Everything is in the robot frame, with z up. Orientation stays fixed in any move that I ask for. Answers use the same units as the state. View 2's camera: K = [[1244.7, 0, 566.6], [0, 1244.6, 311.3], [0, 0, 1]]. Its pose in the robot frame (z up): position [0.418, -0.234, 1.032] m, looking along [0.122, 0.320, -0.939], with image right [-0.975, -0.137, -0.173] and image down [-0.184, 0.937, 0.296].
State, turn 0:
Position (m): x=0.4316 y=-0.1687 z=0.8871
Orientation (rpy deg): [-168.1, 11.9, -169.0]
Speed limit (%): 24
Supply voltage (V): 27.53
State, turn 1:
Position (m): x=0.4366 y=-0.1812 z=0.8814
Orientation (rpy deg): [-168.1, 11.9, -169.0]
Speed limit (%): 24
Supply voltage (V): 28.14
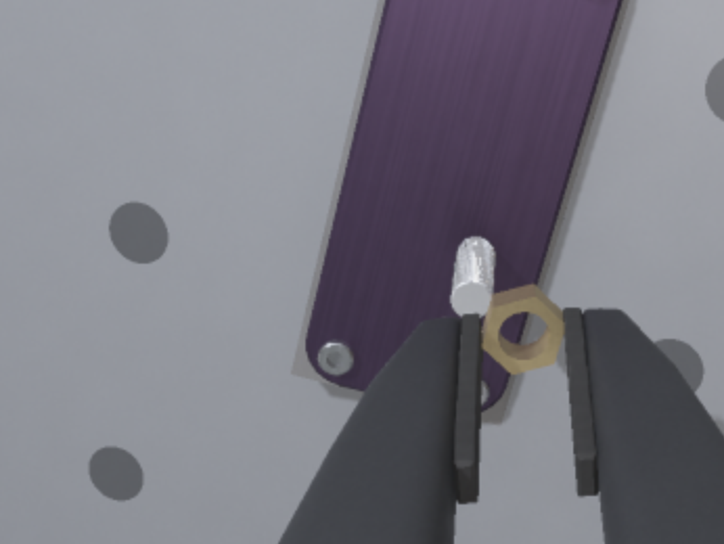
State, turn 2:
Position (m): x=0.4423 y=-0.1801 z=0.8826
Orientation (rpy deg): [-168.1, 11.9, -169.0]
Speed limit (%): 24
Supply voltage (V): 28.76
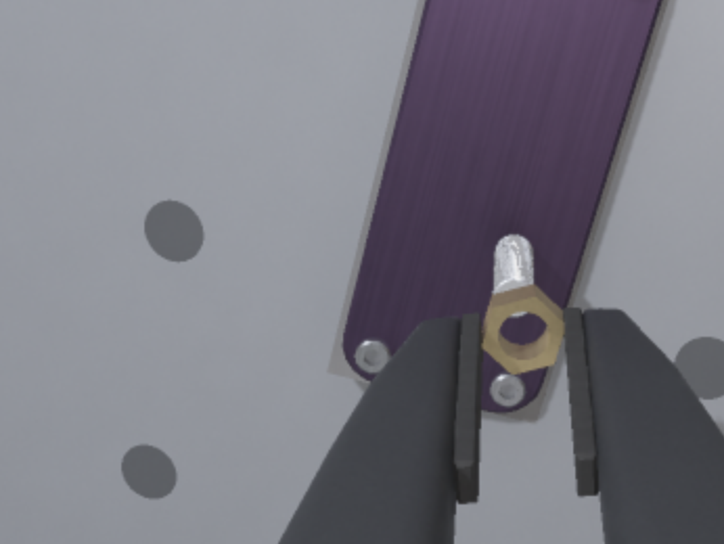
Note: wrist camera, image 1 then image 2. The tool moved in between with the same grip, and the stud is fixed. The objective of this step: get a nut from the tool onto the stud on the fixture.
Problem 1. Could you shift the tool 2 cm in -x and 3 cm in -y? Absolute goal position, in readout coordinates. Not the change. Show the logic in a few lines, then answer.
Now at x=0.4423 y=-0.1801 z=0.8826
Move by x=-0.0200 y=-0.0300 z=0.0000
x: 0.4423 - 0.0200 = 0.4223
y: -0.1801 - 0.0300 = -0.2101
z: 0.8826 + 0.0000 = 0.8826
So: x=0.4223 y=-0.2101 z=0.8826
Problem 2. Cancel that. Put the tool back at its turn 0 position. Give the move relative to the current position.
x=-0.0107 y=0.0114 z=0.0045
